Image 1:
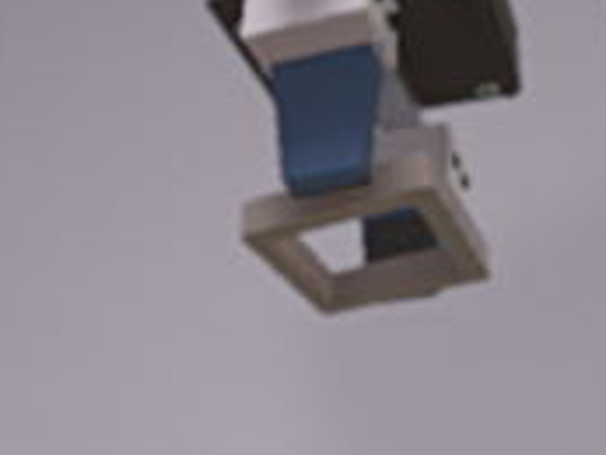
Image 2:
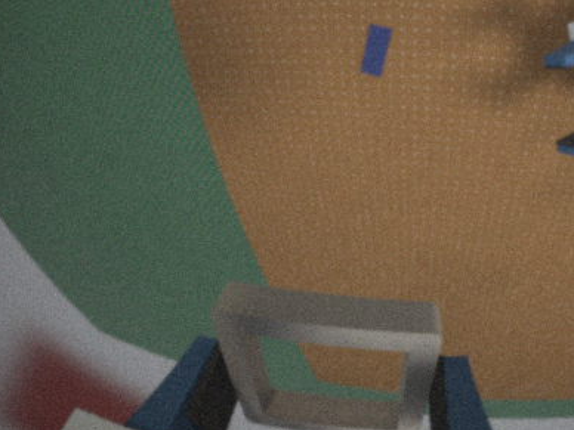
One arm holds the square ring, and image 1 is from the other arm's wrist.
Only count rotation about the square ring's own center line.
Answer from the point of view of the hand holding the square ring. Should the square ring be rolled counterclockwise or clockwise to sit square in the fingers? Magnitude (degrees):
counterclockwise, 4°
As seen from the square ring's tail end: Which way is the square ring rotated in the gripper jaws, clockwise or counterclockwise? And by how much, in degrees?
clockwise, 4°
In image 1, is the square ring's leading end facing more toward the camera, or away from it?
toward
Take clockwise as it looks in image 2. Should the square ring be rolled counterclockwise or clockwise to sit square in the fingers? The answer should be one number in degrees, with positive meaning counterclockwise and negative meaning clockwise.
4
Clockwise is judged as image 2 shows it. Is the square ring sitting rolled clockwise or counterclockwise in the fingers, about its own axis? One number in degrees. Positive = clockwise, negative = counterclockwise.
4
